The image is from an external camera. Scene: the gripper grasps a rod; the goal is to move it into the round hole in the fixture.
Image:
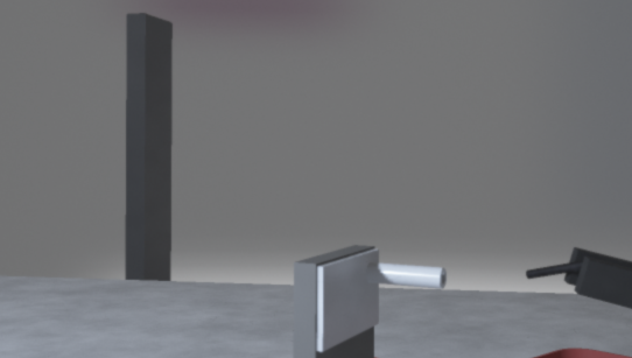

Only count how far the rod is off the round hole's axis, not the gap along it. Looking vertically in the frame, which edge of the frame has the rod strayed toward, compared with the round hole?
The top edge
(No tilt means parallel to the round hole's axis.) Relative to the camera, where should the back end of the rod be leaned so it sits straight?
Away from the camera
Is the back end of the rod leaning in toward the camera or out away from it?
toward
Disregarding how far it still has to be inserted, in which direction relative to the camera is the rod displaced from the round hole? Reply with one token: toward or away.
away
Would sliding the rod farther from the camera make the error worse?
Yes
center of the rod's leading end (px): (528, 274)
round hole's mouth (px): (443, 278)
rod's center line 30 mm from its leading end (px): (573, 267)
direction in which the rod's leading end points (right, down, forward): [-0.57, 0.24, 0.78]
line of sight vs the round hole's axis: 72°
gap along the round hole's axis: 38.0 mm
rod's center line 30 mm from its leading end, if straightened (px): (588, 279)
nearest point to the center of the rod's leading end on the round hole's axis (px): (517, 284)
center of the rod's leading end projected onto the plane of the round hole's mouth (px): (456, 269)
